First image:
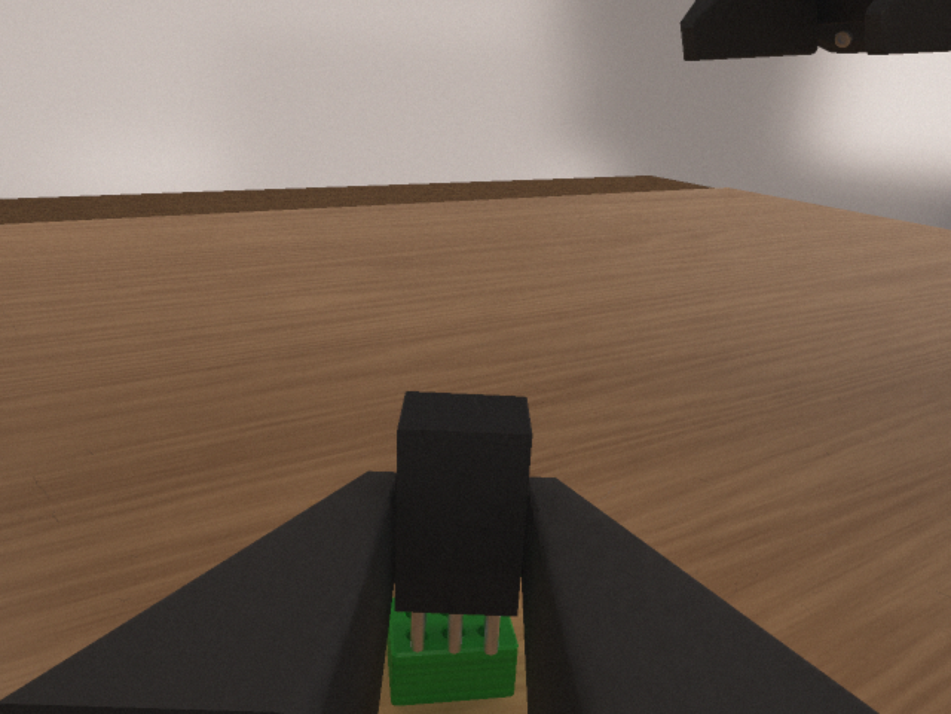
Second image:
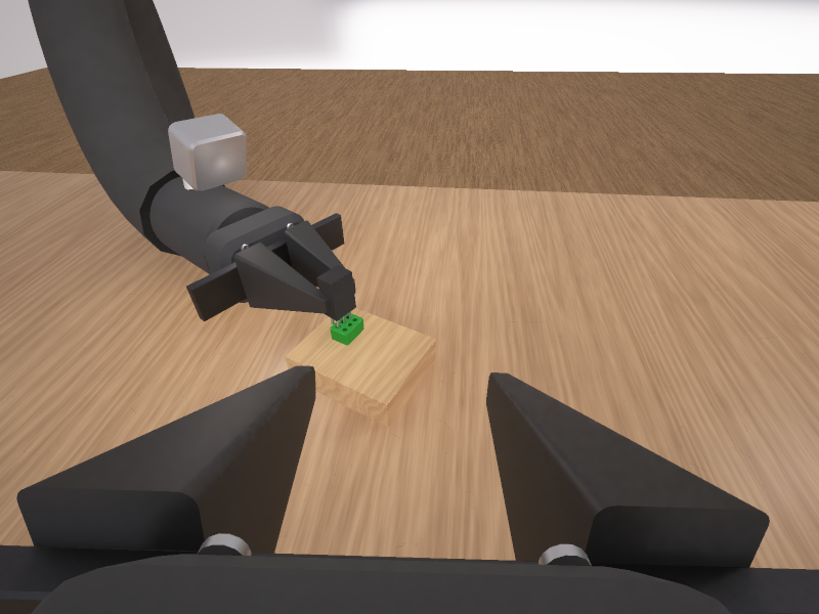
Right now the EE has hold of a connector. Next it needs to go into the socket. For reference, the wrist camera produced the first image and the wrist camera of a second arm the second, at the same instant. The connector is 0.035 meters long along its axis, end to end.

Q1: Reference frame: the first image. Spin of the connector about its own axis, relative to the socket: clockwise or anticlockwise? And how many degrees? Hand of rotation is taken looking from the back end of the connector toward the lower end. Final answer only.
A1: clockwise, 9°

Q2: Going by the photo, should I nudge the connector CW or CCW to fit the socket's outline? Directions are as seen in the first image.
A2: Nudge it 9° CCW.

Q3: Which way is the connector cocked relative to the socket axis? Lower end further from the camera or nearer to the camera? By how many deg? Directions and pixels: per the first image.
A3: 0°

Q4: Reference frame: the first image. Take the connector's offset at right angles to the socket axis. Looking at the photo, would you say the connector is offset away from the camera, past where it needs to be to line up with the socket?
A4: No

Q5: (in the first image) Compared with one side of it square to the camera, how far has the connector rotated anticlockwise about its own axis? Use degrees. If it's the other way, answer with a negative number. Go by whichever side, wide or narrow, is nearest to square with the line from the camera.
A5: 0

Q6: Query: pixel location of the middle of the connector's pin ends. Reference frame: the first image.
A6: (454, 635)

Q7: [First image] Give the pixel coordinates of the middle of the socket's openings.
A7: (450, 620)

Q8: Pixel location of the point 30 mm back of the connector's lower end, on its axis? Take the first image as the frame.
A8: (463, 446)

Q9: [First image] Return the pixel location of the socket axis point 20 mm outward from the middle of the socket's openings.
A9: (456, 500)

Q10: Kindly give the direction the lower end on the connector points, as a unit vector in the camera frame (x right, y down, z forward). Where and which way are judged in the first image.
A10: [-0.05, 0.94, 0.35]

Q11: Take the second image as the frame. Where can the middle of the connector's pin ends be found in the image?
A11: (341, 320)

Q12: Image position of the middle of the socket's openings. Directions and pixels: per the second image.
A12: (346, 322)

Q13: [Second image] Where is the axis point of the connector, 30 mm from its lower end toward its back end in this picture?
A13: (335, 281)

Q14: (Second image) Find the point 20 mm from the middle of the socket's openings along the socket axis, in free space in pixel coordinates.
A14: (342, 297)

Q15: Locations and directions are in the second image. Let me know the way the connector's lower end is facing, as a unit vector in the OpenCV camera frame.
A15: [0.01, 0.77, 0.64]

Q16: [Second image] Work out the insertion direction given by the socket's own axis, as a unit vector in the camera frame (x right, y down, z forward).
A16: [0.01, 0.77, 0.64]

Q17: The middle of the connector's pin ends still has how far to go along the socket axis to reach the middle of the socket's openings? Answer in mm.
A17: 0.2 mm

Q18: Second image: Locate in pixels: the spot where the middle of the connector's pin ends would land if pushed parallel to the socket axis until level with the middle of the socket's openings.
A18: (341, 321)

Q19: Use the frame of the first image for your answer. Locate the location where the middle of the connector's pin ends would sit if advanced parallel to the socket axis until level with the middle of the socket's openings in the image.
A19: (454, 636)
